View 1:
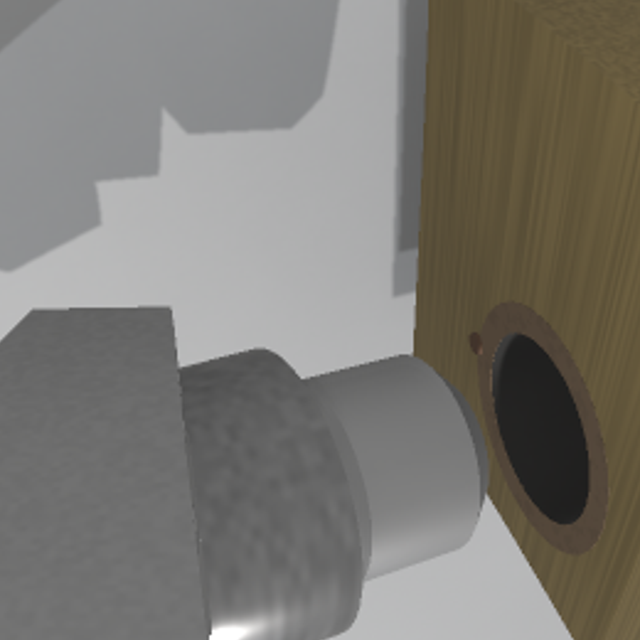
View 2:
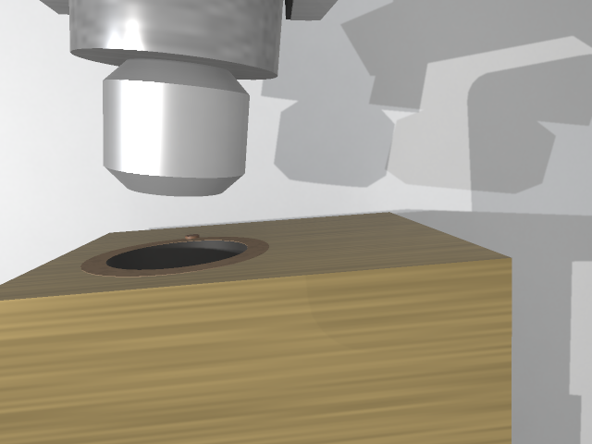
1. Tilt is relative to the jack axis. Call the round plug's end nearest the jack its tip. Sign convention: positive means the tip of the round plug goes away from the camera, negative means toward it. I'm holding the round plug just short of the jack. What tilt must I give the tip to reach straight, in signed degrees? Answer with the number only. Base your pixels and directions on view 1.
-10
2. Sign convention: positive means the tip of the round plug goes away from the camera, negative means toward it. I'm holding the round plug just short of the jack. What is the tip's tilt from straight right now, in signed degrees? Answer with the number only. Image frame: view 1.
10
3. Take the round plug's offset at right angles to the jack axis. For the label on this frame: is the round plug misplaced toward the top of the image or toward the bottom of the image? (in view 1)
Top
